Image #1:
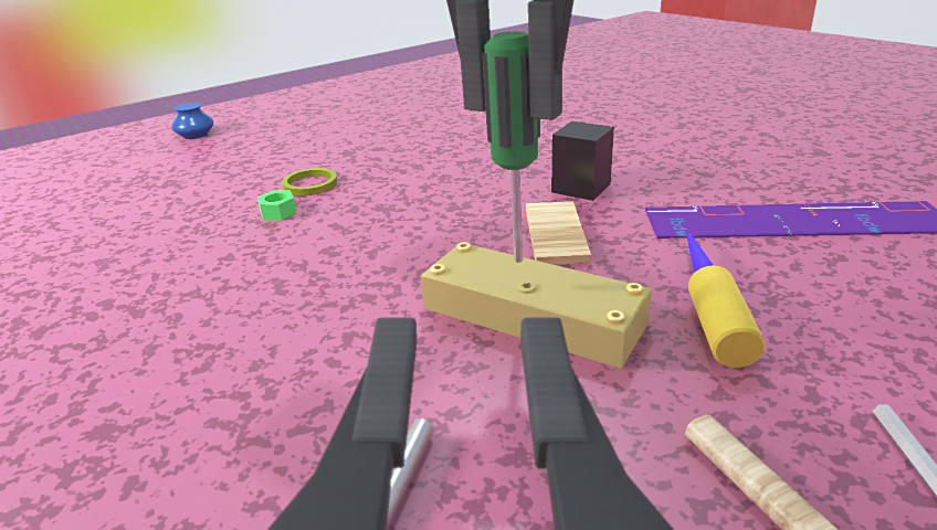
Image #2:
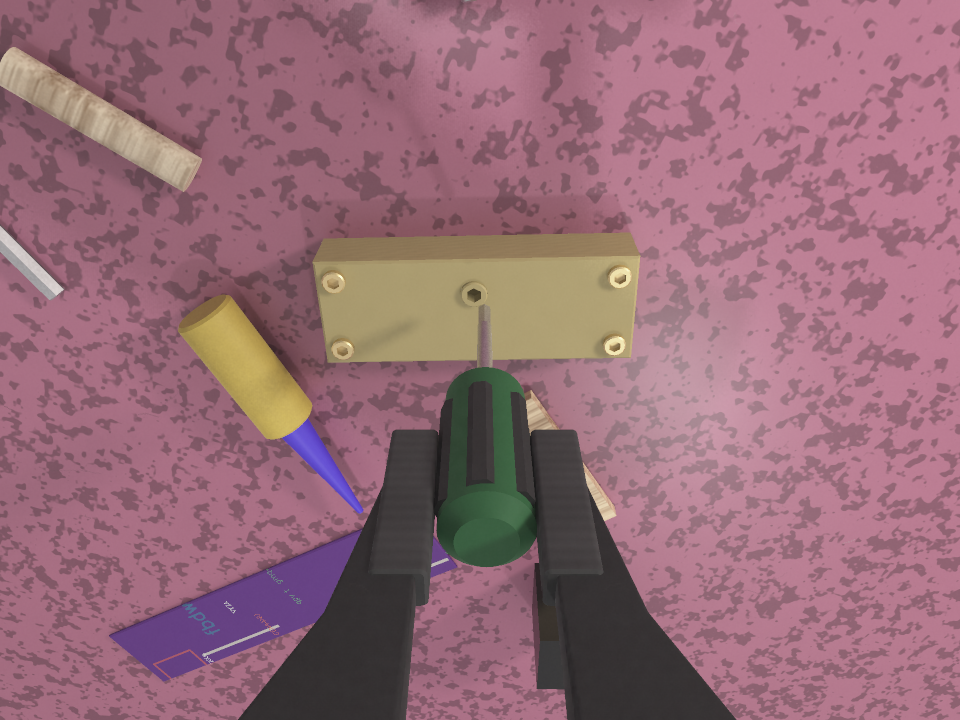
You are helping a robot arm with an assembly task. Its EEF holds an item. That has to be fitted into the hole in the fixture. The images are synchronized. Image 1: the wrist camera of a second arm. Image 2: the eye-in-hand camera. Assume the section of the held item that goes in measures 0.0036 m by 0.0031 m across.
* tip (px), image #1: (518, 260)
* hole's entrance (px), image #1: (527, 285)
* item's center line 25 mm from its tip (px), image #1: (516, 204)
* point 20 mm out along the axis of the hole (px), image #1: (526, 242)
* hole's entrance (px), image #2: (473, 295)
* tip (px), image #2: (484, 309)
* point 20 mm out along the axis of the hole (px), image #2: (472, 330)
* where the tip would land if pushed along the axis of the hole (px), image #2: (484, 290)
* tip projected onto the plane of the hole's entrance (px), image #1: (518, 285)
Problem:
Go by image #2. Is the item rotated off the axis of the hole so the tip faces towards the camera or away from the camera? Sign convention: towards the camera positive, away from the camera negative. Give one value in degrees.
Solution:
-1
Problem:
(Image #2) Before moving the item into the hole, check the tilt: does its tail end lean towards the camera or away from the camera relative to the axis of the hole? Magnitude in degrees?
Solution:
1° towards
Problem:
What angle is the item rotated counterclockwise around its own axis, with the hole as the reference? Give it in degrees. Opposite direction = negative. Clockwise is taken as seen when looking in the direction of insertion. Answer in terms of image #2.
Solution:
-1
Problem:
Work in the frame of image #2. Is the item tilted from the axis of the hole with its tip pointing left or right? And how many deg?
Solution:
1° left
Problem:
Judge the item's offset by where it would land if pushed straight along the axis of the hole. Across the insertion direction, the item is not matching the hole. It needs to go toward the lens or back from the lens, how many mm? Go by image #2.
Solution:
Back from the lens, 1.7 mm.
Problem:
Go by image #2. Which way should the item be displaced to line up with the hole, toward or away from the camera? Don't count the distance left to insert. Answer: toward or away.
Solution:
away
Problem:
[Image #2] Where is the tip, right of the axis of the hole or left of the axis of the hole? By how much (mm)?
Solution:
2.9 mm right
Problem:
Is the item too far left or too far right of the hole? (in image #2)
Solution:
right
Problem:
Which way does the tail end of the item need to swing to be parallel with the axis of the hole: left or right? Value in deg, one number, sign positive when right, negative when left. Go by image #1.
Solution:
1
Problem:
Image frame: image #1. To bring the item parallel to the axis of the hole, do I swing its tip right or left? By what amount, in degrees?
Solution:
1° left
